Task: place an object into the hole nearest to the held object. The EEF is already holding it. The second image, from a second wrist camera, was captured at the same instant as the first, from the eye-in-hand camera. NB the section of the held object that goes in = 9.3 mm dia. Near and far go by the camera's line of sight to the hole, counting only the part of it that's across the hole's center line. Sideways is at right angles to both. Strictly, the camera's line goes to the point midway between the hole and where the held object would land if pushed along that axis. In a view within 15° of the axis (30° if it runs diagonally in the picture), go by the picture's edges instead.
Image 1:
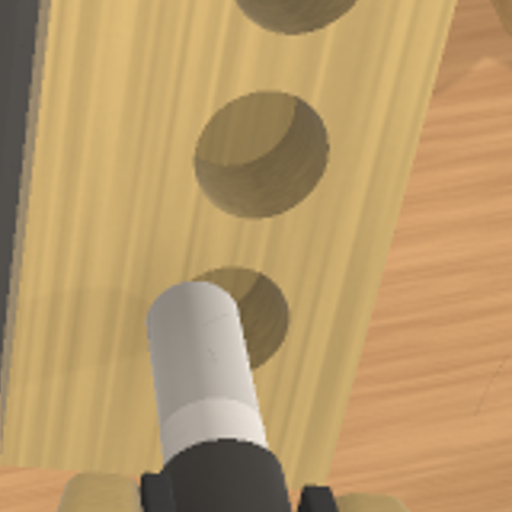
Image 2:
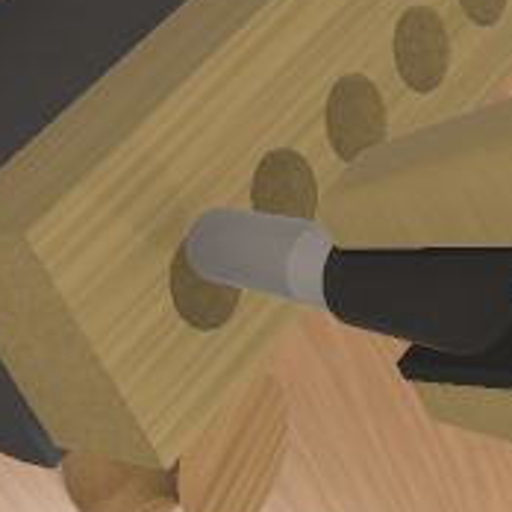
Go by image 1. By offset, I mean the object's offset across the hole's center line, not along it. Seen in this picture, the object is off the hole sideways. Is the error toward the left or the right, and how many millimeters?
Toward the left, 3.1 mm

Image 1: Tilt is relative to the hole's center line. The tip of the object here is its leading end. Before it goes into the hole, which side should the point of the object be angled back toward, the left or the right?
It should be angled back toward the left.

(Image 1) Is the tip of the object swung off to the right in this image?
Yes.

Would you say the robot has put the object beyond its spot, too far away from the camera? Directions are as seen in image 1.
No

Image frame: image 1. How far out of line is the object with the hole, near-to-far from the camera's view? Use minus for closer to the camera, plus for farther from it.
-3.6 mm

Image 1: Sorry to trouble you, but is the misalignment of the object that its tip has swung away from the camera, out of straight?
No
